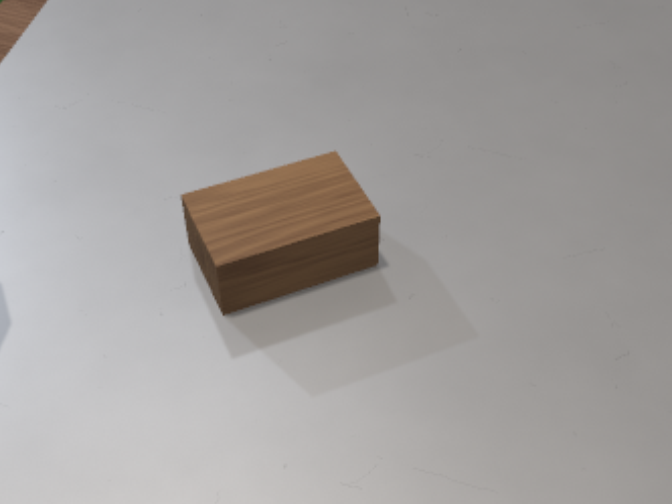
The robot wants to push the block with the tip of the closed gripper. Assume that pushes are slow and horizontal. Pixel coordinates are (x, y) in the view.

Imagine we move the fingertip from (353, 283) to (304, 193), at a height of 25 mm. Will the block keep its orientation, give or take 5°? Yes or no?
No

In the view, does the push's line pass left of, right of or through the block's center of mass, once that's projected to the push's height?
Right of it

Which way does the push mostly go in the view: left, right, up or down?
up
